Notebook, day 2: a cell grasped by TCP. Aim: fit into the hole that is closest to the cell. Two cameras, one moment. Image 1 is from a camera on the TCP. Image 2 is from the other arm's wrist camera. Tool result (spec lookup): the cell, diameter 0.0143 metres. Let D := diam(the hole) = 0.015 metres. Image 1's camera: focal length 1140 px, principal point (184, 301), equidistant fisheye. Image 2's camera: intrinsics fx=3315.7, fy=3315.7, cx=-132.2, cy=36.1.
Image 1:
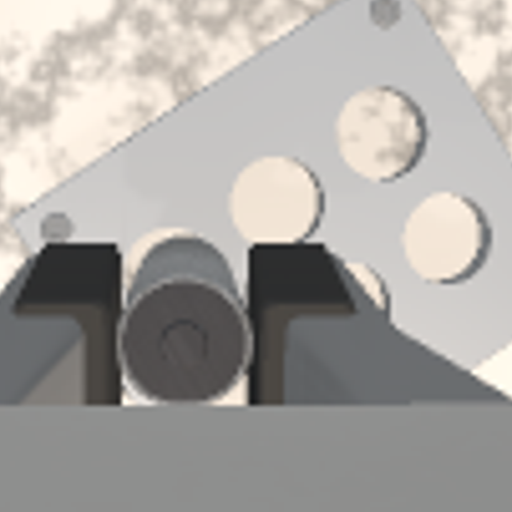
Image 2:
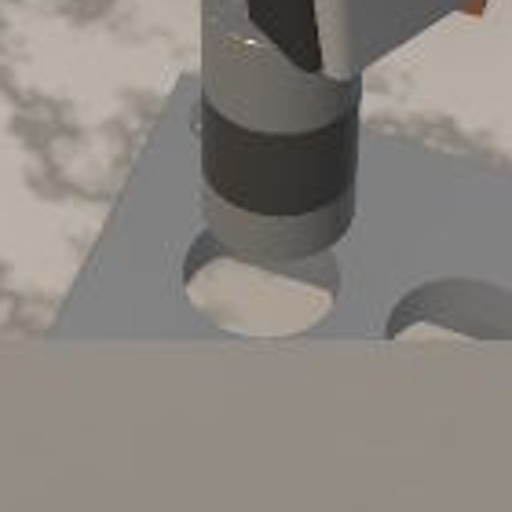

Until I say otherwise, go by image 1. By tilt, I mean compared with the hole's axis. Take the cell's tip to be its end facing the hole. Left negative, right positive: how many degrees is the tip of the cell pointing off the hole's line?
4°
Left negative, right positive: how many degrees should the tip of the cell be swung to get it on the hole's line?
-4°
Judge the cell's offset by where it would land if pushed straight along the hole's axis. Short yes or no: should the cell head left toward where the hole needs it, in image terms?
Yes
